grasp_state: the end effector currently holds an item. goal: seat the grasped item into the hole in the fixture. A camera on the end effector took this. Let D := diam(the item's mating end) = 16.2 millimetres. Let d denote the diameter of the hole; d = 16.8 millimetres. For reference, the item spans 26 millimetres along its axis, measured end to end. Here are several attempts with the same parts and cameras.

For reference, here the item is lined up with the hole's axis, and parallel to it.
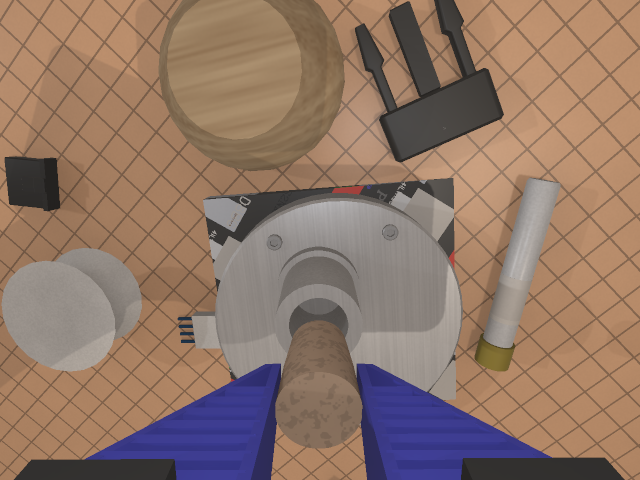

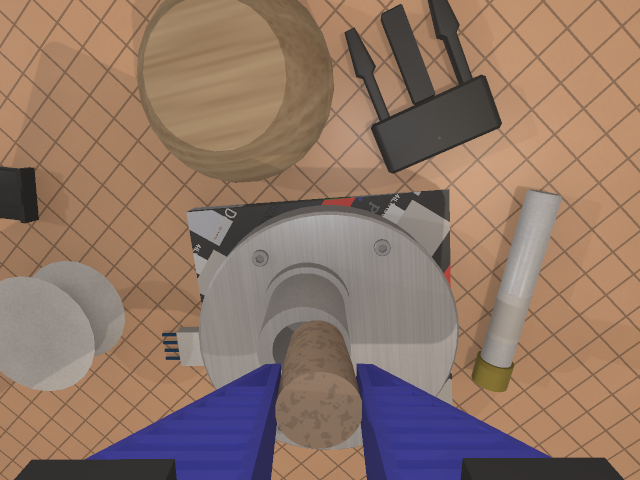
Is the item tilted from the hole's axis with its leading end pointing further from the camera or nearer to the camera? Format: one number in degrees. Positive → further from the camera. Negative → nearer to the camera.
0
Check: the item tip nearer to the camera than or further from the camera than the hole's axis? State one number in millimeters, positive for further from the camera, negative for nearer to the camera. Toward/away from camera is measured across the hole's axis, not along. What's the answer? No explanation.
-3.3

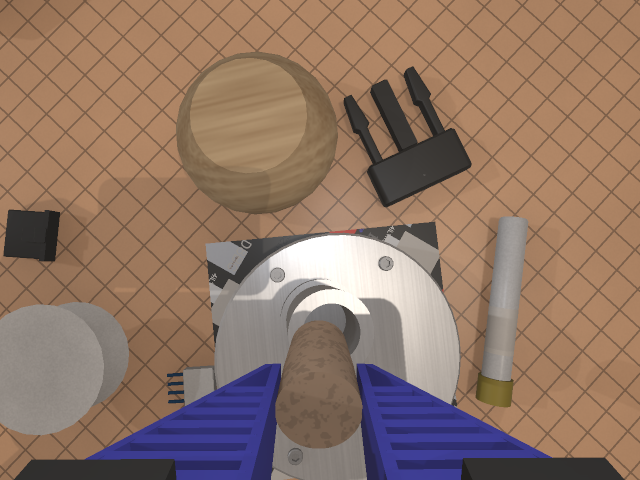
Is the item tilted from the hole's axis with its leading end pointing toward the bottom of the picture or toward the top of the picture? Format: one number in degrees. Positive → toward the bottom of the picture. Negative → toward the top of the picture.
-18
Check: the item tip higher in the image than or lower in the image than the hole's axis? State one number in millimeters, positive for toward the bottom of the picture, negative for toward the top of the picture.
1.2

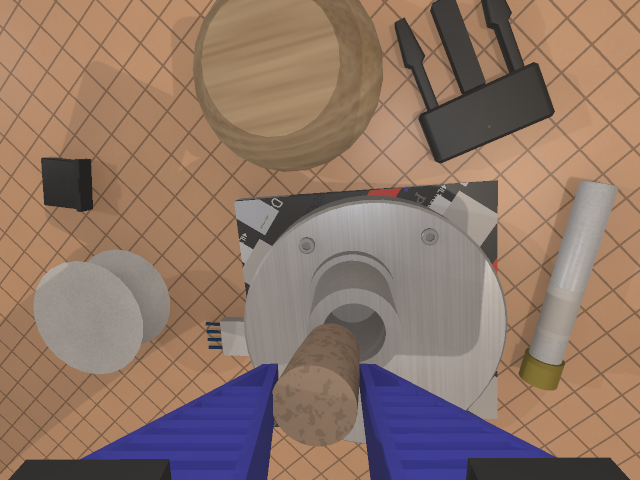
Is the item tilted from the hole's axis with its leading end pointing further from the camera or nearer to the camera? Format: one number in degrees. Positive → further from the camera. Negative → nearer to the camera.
2
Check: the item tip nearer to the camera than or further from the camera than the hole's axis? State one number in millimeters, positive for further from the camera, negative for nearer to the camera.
2.5
